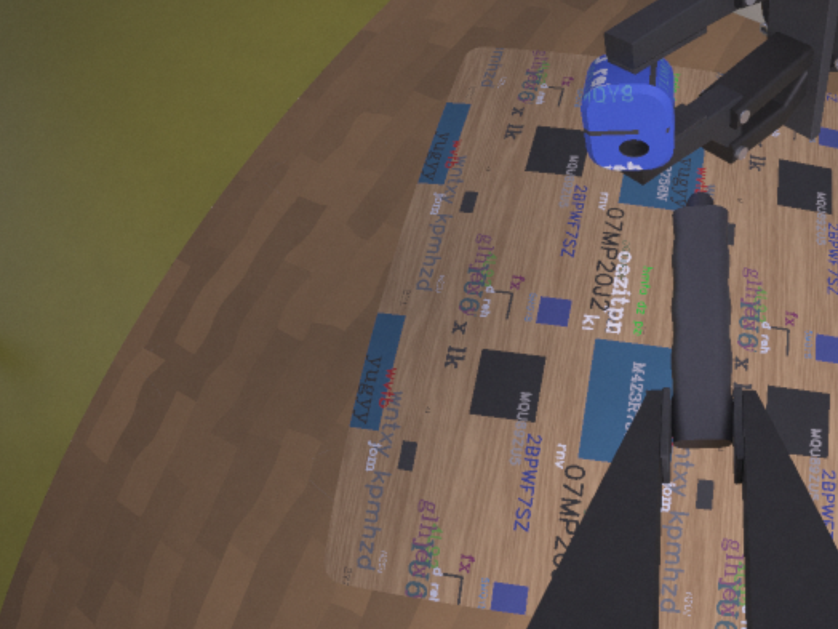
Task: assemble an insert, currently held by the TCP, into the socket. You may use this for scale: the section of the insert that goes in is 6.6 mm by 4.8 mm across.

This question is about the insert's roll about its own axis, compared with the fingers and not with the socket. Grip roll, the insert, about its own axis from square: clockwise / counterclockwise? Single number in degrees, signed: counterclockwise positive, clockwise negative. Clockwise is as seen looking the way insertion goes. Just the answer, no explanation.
6

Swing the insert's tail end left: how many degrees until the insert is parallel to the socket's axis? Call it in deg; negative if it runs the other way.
1

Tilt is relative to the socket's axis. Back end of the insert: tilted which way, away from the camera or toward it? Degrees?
Away from the camera, 11°

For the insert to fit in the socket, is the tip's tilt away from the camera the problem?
No

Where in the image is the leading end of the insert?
(700, 196)

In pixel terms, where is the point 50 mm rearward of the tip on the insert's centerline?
(702, 396)

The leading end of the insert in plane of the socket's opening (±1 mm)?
No

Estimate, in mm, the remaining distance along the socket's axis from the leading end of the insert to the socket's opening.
17.3 mm

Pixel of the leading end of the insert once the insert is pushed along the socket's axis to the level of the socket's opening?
(700, 149)
